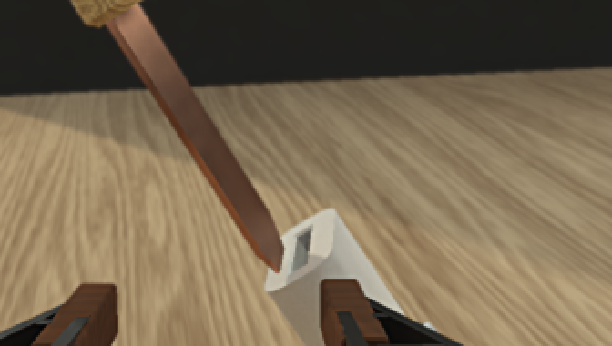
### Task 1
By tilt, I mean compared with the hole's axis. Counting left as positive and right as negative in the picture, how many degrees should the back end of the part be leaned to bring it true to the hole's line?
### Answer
2°
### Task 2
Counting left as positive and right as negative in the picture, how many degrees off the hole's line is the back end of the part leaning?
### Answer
-2°
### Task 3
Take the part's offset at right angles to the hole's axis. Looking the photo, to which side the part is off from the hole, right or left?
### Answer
Left
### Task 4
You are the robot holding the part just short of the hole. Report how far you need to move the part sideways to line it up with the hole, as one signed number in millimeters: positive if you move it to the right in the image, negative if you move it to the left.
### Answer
+5.4 mm
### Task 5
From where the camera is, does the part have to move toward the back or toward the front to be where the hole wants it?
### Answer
back
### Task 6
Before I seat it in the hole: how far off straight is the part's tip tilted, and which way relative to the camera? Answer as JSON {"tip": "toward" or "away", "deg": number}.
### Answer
{"tip": "away", "deg": 3}
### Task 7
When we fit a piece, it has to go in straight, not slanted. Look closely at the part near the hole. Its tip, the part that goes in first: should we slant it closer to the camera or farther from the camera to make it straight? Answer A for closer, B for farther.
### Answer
A
